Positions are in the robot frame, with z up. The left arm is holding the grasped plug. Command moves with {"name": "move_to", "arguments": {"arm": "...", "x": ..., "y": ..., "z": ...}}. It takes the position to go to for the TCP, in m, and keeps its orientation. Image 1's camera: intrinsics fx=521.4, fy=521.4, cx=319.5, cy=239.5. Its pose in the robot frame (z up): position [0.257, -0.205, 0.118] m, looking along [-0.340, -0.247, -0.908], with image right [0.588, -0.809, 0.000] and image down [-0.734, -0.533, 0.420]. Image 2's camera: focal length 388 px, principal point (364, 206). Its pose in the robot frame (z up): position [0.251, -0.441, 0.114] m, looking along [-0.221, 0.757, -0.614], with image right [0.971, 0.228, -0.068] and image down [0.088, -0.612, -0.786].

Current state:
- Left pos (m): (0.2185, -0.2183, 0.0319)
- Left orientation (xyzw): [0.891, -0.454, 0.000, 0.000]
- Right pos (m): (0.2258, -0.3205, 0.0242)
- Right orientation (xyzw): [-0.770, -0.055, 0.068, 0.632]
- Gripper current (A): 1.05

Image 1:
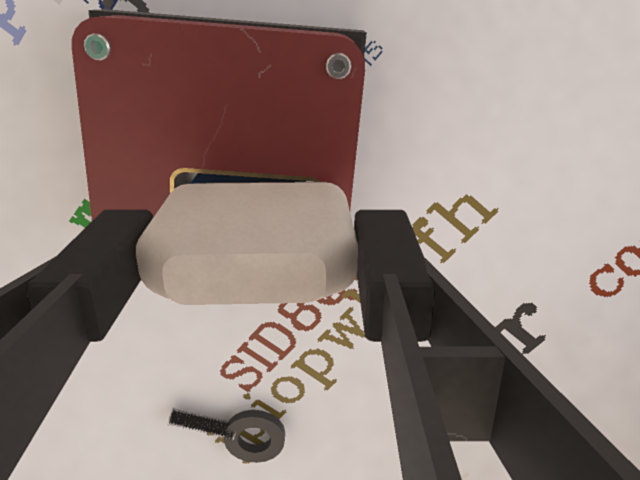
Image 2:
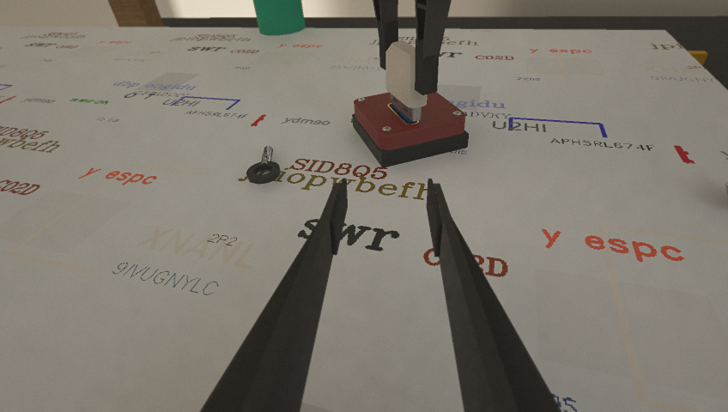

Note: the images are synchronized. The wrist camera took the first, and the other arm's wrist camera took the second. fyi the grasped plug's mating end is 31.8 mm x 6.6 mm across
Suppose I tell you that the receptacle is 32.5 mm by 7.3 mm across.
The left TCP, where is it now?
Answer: (0.2185, -0.2183, 0.0319)
